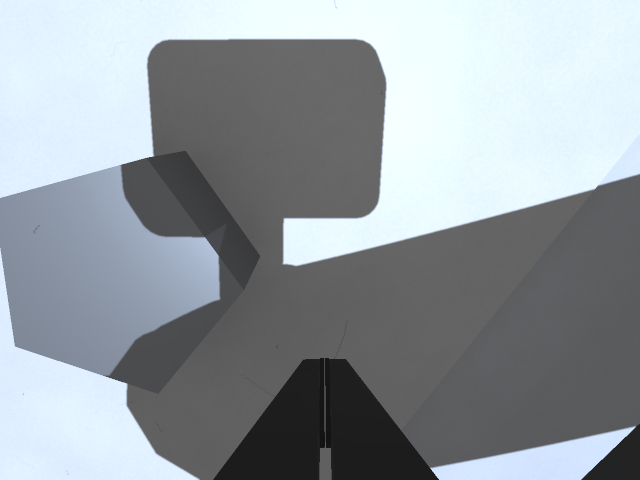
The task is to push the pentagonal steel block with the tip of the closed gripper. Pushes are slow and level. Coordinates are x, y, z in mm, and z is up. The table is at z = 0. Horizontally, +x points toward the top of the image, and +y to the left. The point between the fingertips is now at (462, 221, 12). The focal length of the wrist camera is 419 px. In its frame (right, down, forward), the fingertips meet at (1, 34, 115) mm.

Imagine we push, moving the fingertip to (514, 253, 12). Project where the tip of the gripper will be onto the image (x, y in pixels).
(195, 176)

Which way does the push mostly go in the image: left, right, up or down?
up

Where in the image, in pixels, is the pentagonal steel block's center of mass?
(136, 264)

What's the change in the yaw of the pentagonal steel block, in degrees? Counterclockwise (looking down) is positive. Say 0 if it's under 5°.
49
